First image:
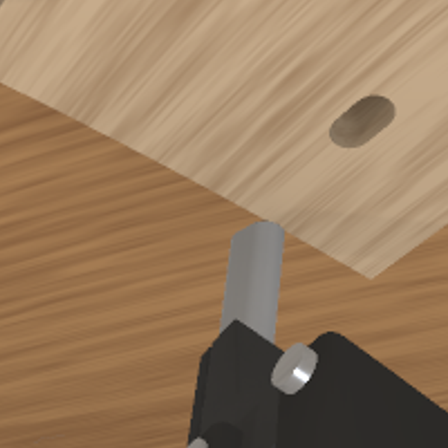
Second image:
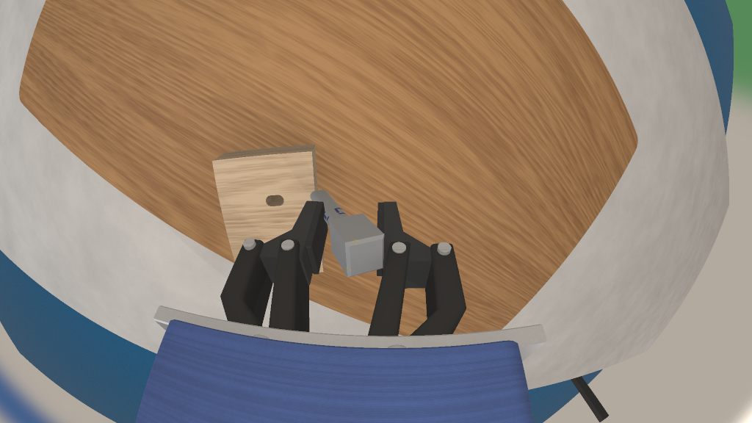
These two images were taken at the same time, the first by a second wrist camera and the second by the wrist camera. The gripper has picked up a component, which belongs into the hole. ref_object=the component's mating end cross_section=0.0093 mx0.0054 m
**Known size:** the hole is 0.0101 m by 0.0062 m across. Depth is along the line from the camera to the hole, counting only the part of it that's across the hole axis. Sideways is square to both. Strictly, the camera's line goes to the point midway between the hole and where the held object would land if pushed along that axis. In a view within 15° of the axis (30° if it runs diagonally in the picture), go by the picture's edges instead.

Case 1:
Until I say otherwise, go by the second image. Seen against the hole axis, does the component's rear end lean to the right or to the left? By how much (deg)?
Right, 14°
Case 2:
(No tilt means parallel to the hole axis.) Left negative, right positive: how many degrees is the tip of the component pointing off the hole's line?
-14°
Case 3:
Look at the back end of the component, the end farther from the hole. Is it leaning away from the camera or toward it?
Toward it
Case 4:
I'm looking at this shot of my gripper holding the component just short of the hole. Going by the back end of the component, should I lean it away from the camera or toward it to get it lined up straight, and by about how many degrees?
Away from the camera, 7°
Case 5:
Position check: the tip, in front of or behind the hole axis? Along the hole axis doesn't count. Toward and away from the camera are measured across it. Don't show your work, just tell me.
In front
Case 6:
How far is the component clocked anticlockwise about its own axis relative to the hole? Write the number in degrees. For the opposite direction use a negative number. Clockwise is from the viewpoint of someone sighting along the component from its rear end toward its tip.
0
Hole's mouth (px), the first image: [362, 122]
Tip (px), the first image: [257, 234]
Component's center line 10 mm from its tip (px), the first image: [251, 293]
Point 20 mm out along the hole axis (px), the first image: [389, 226]
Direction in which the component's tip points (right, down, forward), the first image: [0.09, -0.94, 0.32]
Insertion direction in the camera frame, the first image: [-0.09, -0.85, 0.52]
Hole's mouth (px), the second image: [274, 200]
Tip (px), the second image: [318, 195]
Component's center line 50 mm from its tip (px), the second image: [351, 237]
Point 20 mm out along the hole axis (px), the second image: [266, 216]
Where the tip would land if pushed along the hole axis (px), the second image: [318, 194]
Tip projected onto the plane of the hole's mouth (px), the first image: [257, 228]
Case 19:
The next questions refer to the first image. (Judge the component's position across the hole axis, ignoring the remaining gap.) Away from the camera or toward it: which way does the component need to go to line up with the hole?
toward
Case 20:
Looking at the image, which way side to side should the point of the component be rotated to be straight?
Left
